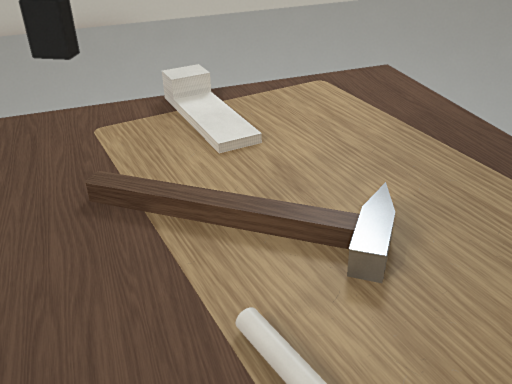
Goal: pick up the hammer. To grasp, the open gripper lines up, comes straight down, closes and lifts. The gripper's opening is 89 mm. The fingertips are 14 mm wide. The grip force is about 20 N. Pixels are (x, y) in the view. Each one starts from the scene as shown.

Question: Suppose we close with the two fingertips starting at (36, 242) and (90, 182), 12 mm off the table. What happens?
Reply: A finger hits the hammer on the way in.

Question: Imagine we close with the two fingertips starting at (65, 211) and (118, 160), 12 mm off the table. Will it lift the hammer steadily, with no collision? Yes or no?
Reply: No

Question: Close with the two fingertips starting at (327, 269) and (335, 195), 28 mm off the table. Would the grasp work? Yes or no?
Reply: No

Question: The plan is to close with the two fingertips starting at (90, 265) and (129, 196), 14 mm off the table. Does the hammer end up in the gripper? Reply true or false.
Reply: false

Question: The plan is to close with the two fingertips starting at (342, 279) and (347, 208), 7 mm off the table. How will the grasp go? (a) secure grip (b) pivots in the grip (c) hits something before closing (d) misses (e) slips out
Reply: a

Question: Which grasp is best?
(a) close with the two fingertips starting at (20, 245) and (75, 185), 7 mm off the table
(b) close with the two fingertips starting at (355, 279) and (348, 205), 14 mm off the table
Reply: (b)

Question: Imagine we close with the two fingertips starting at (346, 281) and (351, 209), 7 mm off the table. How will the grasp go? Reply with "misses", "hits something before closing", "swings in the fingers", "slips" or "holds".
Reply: holds

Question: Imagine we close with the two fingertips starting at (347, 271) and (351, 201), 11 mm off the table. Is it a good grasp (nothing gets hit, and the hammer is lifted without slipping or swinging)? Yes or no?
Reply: Yes

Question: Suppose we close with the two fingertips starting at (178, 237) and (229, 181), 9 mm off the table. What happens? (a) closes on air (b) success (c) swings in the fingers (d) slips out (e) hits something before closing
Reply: c
